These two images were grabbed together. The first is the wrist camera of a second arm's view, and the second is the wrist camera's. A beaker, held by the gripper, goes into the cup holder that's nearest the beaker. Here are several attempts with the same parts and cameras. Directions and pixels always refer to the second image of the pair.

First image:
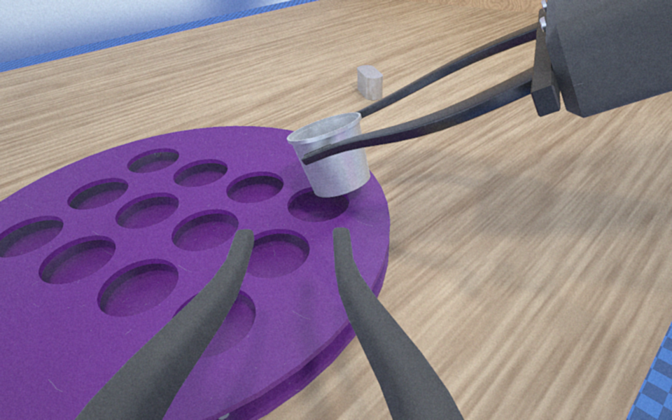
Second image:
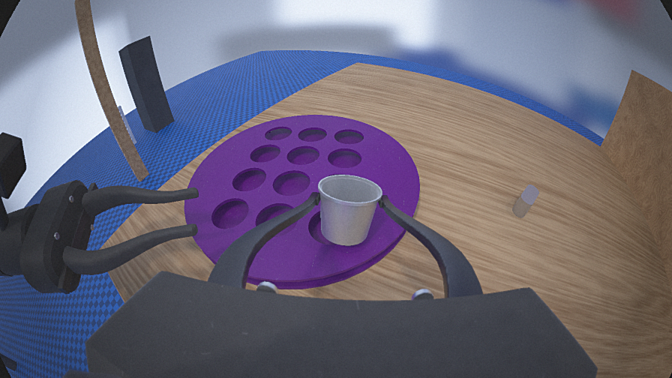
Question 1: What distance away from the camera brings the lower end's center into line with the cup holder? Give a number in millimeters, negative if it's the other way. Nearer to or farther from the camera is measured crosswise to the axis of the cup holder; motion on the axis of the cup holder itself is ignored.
12.4
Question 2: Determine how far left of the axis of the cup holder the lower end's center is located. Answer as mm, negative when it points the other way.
-10.0
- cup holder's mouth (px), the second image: [331, 225]
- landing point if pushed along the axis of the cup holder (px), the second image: [344, 237]

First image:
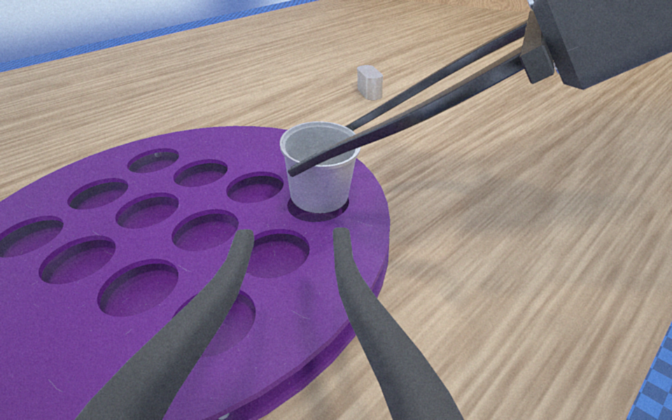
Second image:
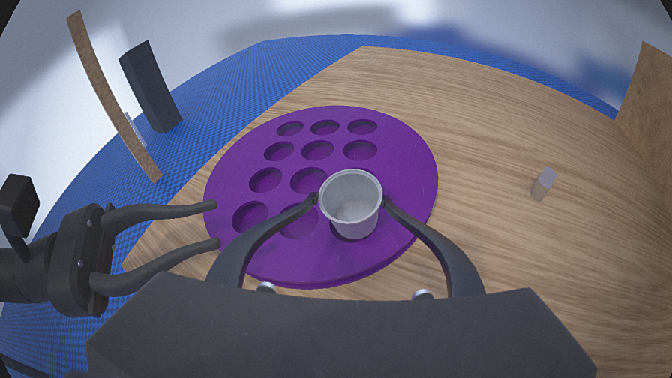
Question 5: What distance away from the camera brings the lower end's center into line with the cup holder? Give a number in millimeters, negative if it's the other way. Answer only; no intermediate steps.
0.2
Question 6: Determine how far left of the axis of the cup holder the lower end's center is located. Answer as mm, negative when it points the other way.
-2.9
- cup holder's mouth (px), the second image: [352, 222]
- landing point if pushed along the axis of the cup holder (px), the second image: [355, 222]

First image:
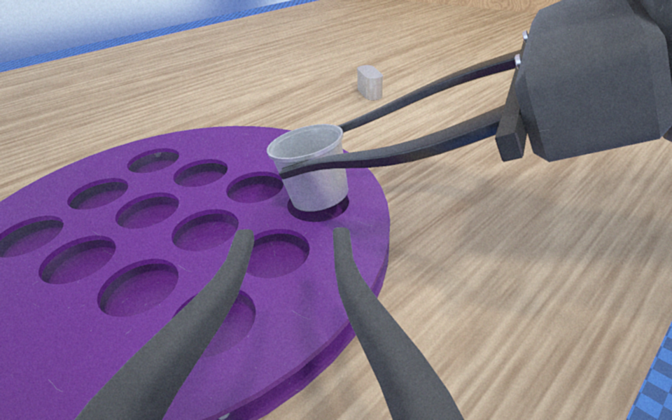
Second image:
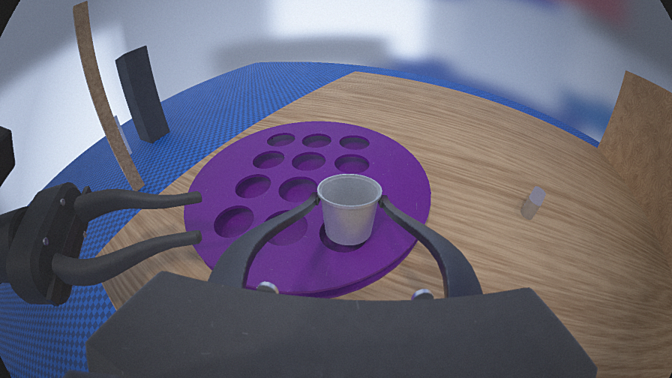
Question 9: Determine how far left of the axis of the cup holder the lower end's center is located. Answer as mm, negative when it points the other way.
-3.5
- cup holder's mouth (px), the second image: [343, 232]
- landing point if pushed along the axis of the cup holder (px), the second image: [348, 232]

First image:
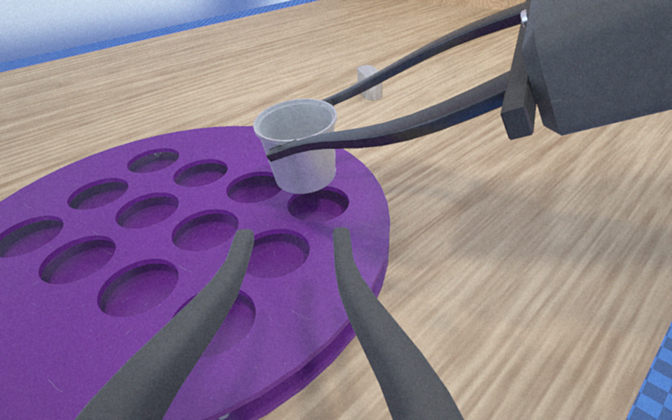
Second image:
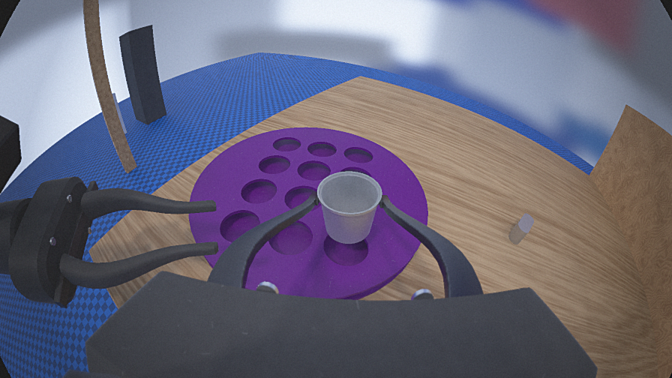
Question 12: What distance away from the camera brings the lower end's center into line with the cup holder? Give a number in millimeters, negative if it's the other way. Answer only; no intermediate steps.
-5.4
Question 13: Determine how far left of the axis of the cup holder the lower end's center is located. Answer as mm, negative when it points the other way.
1.9
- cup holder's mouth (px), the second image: [346, 246]
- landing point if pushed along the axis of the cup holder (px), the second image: [345, 240]

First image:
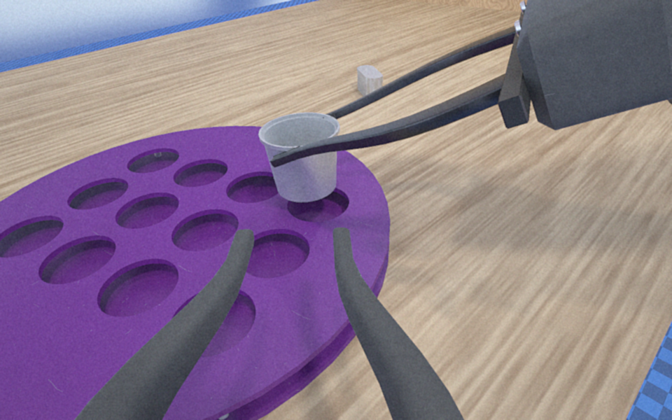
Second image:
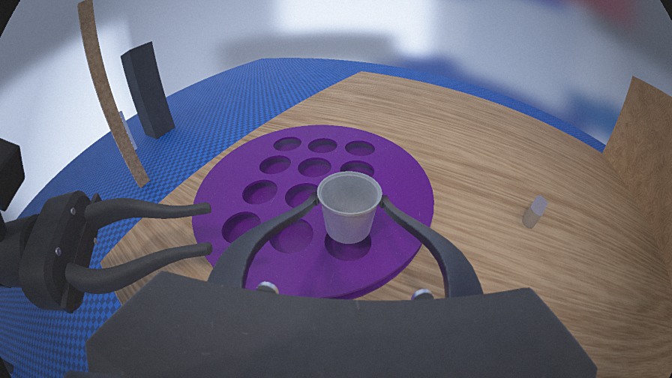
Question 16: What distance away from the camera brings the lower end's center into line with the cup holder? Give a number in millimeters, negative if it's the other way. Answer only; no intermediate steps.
-6.0
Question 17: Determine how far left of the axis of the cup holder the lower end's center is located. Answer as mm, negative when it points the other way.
0.4
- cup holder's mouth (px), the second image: [348, 241]
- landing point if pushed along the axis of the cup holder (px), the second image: [347, 234]
